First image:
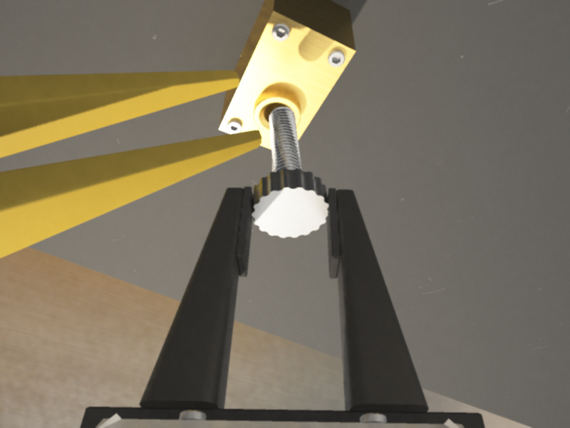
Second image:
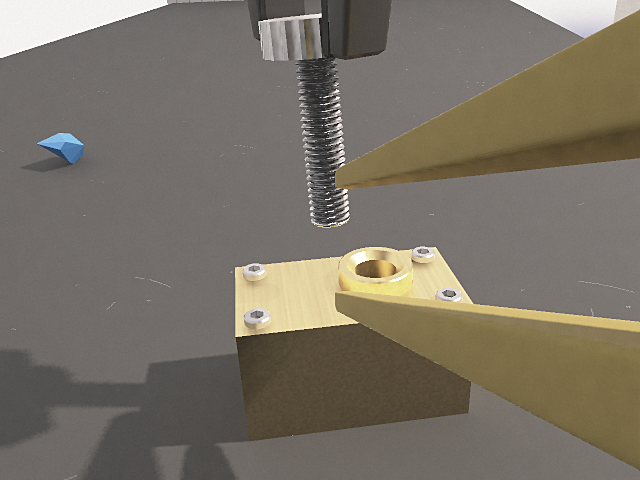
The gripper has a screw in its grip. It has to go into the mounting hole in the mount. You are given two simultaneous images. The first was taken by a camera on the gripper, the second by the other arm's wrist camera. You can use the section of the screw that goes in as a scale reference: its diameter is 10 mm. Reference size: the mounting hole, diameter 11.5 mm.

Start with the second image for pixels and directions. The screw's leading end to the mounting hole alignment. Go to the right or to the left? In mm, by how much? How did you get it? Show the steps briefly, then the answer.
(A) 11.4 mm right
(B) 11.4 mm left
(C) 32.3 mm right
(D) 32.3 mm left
Leading end at [330, 220], mounting hole at [375, 263]
Gap along the axis ≈ 15.1 mm
Pushed straight in, it lands at [332, 272]
Its miss has a component of 42.9 px to the left
Scale that way ≈ 3.76 px/mm
Offset = 42.9 / 3.76 = 11.4 mm
=> A

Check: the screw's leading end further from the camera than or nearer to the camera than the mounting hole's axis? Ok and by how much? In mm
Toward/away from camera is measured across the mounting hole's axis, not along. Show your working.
The second image: leading end at [330, 220], mounting hole at [375, 263]
The first image: leading end at [282, 116], mounting hole at [276, 117]
Let g be the gap along the axis, d the offset away from the second image's camera, and s the offset to the right in the second image
s ≈ -11.4 mm
In the second image it looks 10.8 mm out along the axis: 0.87 g + 0.48 d + 0.02 s = 10.8
In the first image it looks 2.0 mm across the axis (right is positive): 0.85 d - 0.52 s = 2.0
Solving: g = 15.2 mm, d = -4.6 mm
=> nearer, 4.6 mm

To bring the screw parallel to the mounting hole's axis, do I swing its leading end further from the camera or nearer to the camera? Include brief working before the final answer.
Leading end at [330, 220]
30 mm back along its center line: [319, 100]
If it were straight, that would be at [325, 102]
The difference has a component of 2.2 px further from the camera
At about 1.07 px/mm, that's 2.2 / 1.07 = 2.1 mm
Its tail end leans asin(2.1 / 30) = 4° that way, so its leading end points nearer to the camera
=> further

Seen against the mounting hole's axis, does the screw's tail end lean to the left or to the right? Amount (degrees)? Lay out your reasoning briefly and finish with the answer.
Leading end at [330, 220]
30 mm back along its center line: [319, 100]
If it were straight, that would be at [325, 102]
The difference has a component of 6.3 px to the left
At about 4.31 px/mm, that's 6.3 / 4.31 = 1.5 mm
Its tail end leans asin(1.5 / 30) = 3° that way, so its leading end points to the right
=> left, 3 deg
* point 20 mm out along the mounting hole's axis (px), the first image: [274, 149]
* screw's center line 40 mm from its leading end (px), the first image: [289, 193]
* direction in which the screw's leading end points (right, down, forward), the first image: [-0.07, -0.76, 0.65]
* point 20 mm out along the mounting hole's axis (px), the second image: [375, 194]
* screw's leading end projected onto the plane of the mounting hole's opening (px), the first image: [283, 93]
